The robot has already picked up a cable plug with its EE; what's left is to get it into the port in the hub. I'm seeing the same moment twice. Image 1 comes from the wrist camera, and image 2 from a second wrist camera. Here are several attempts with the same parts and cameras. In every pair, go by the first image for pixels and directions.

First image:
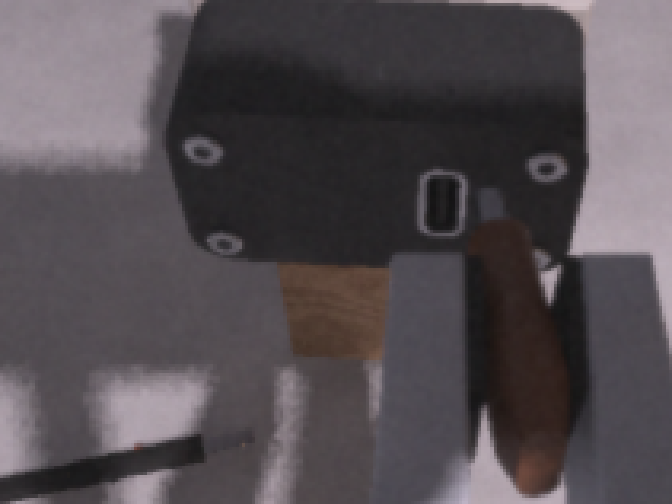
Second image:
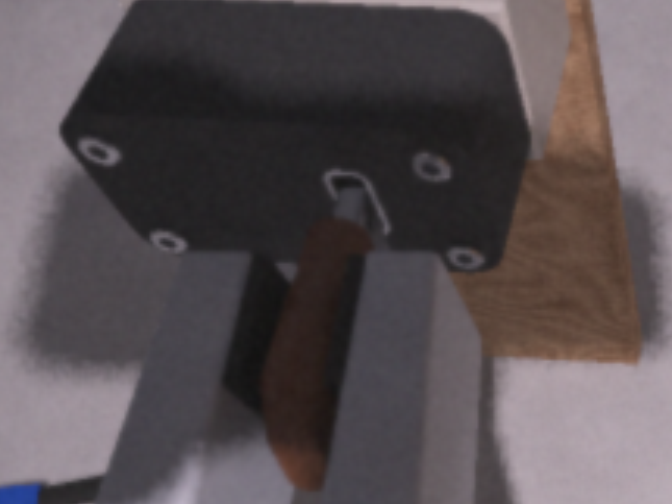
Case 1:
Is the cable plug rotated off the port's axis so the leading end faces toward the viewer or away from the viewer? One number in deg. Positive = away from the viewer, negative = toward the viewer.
11.2
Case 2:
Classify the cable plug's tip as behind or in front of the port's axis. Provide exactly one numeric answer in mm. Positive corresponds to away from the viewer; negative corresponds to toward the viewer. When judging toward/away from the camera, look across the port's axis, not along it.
-7.2
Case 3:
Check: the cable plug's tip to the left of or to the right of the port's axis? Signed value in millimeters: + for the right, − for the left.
5.8
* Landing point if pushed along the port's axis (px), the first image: (487, 169)
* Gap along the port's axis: 9.1 mm

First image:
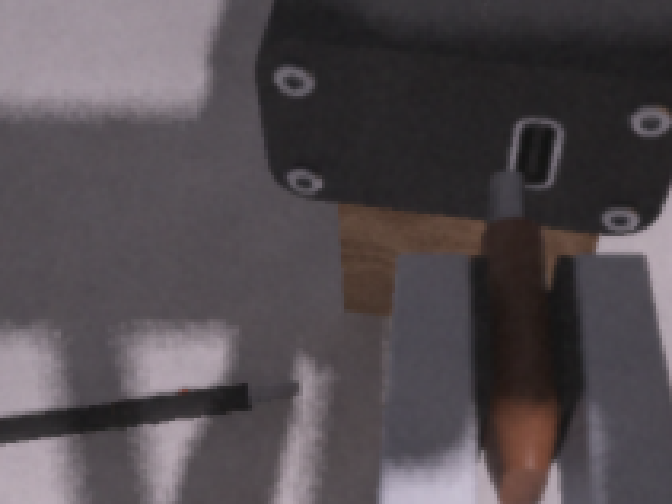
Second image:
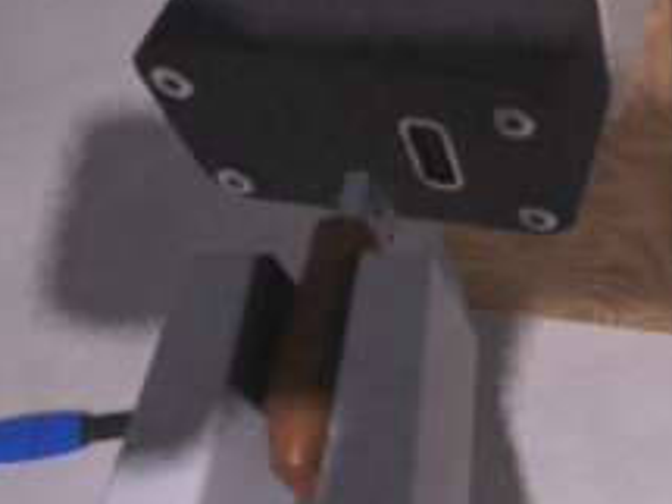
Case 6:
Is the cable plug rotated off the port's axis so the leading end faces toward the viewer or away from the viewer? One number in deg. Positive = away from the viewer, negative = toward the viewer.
-0.3
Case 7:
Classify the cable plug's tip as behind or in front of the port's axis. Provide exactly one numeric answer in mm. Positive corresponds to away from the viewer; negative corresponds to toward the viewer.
-3.8
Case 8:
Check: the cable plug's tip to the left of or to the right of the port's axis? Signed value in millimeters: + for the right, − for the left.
-3.2
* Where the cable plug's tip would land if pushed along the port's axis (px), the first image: (512, 132)
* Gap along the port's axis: 11.4 mm

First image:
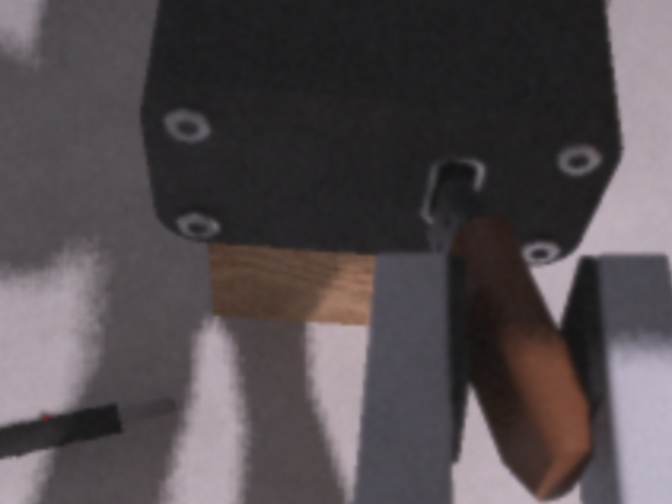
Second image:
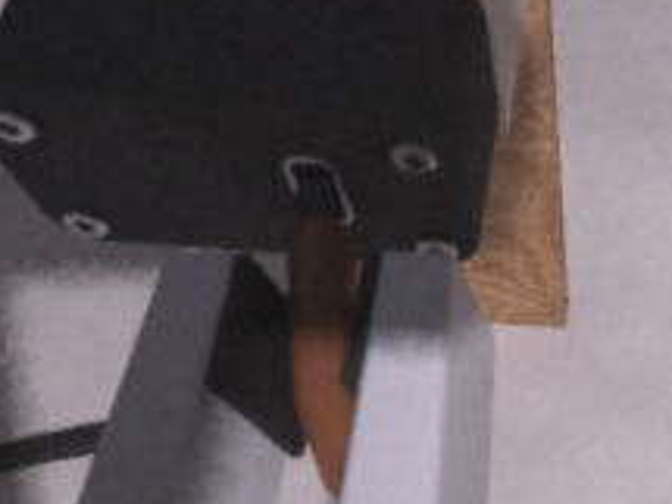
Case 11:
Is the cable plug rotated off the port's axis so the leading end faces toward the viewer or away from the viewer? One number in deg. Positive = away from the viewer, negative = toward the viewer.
4.7
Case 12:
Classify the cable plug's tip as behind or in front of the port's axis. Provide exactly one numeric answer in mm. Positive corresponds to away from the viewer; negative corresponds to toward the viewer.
1.6
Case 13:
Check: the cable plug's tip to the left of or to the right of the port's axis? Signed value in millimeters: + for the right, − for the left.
-0.4
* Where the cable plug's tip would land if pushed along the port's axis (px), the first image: (448, 201)
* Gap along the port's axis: 1.3 mm
